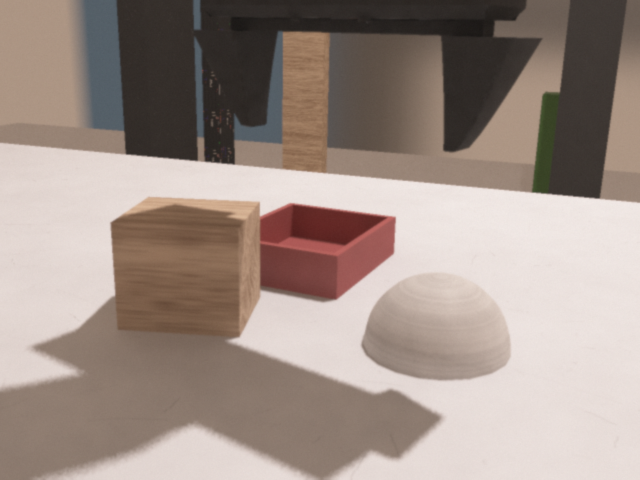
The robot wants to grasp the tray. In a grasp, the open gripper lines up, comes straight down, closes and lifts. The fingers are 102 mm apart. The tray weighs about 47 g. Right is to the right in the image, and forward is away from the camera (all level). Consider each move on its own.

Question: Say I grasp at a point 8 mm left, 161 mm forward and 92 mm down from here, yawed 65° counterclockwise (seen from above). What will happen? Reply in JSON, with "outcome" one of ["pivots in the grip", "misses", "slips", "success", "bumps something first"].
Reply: {"outcome": "bumps something first"}

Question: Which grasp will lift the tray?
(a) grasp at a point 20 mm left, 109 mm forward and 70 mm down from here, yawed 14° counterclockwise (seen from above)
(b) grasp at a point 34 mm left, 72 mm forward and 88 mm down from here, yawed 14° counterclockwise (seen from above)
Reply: (b)

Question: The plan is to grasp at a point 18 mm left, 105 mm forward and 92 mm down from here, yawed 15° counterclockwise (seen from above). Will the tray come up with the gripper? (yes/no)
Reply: yes

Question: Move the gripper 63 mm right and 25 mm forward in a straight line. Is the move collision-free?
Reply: Yes.

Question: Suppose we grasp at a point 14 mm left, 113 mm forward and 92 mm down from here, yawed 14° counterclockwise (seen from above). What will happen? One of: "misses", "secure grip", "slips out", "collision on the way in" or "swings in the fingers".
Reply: secure grip

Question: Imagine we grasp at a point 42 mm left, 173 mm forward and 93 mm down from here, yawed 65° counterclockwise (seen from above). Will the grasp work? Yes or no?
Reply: No

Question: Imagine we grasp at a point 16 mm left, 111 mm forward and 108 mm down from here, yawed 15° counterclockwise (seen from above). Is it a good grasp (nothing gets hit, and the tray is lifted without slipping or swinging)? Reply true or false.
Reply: false

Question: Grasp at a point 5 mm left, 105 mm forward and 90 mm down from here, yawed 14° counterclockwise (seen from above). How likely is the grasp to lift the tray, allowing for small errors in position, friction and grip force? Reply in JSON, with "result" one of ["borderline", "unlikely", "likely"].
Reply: {"result": "borderline"}
